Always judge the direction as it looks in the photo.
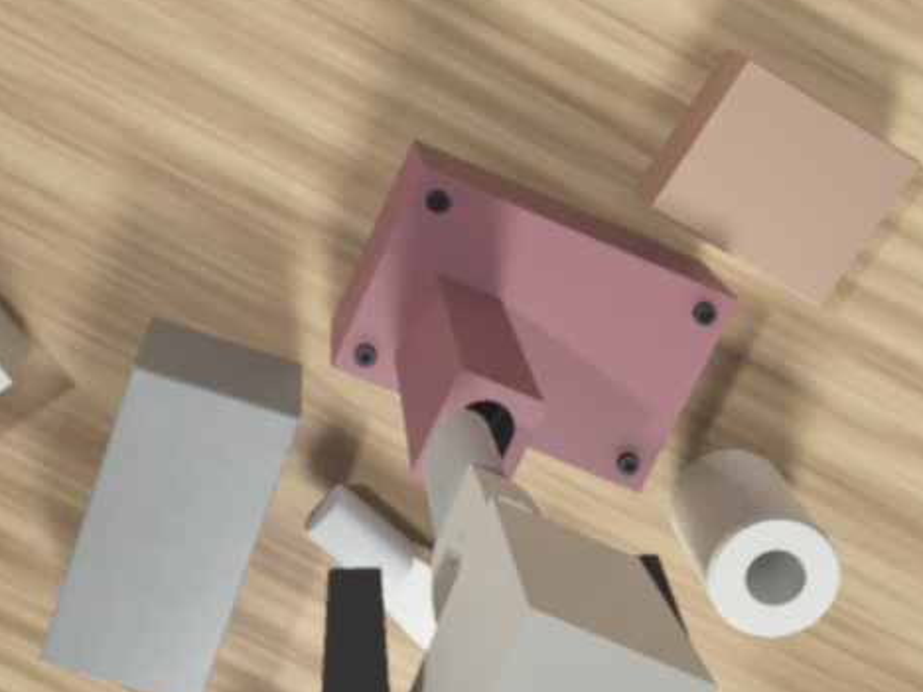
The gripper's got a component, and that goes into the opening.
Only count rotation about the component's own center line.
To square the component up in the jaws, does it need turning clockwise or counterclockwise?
counterclockwise

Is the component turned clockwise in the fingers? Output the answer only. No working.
yes
